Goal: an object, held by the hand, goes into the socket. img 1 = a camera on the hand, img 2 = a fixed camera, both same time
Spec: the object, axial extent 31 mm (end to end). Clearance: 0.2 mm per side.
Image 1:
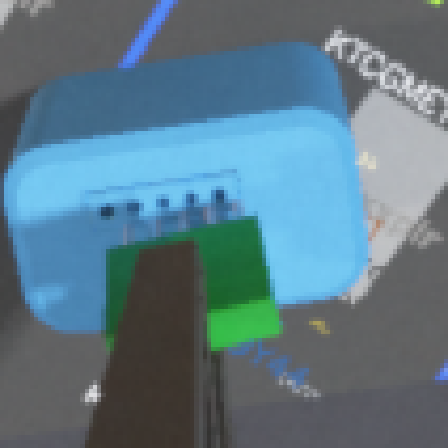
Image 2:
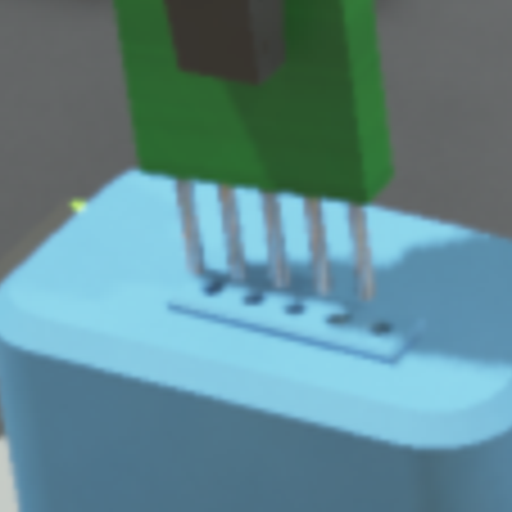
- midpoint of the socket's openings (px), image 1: (162, 203)
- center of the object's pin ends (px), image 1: (182, 216)
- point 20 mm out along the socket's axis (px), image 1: (157, 270)
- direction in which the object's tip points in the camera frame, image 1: [-0.03, -0.38, 0.92]
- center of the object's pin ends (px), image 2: (281, 283)
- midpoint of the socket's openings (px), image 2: (295, 307)
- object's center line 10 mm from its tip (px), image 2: (265, 165)
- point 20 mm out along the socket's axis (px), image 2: (268, 76)
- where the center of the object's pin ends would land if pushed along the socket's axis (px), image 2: (281, 288)
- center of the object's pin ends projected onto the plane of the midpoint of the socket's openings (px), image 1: (182, 214)

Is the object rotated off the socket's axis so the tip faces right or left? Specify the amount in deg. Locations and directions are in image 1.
3.1° left

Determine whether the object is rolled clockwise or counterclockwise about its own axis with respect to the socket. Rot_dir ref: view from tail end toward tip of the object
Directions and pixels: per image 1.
counterclockwise

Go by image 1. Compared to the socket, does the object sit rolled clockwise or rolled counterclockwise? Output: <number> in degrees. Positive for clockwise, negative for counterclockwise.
-4.4

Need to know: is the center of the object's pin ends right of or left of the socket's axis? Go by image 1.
right

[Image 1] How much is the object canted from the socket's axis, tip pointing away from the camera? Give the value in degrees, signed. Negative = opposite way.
-1.7

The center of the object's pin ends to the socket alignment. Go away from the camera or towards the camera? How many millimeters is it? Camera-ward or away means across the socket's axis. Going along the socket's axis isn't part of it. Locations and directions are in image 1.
1.3 mm towards

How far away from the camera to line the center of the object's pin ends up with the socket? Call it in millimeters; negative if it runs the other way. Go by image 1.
-1.3

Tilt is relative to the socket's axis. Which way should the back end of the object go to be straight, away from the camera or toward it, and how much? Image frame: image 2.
Toward the camera, 3.4 degrees.

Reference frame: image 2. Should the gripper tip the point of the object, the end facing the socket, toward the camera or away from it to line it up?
Away from it
